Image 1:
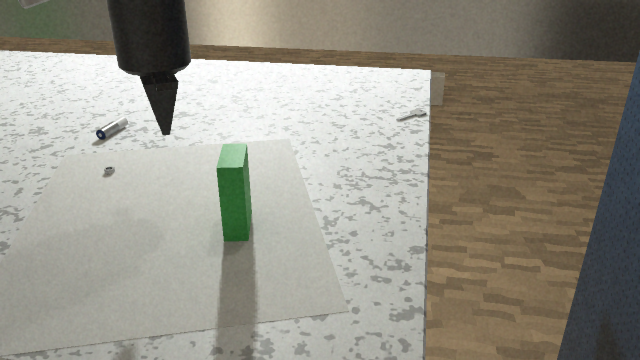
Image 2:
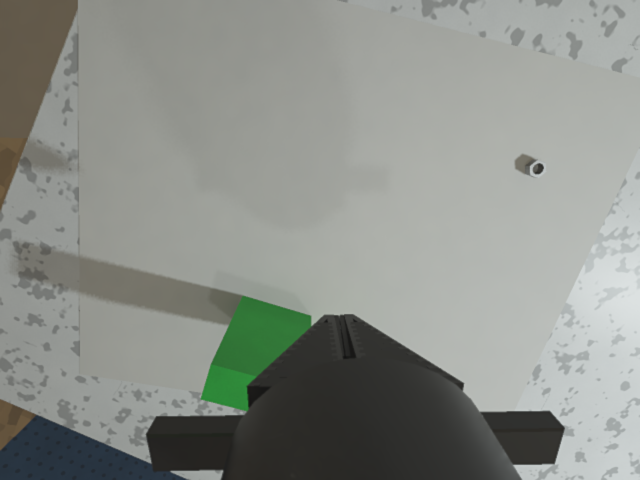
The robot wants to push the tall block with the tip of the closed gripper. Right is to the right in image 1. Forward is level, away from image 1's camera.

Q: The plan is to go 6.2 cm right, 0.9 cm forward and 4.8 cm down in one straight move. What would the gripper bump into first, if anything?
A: The tall block
